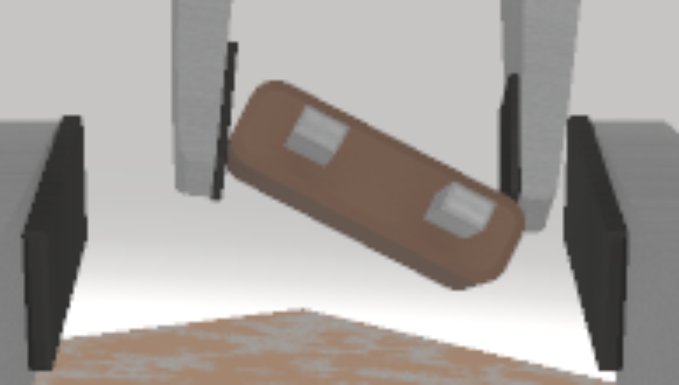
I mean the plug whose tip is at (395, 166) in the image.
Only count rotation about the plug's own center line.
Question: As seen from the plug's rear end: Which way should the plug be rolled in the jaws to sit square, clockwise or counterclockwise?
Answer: Clockwise
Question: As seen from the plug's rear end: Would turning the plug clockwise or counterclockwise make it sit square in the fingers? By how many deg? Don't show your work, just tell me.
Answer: 21 deg clockwise
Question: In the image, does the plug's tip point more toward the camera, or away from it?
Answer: Toward
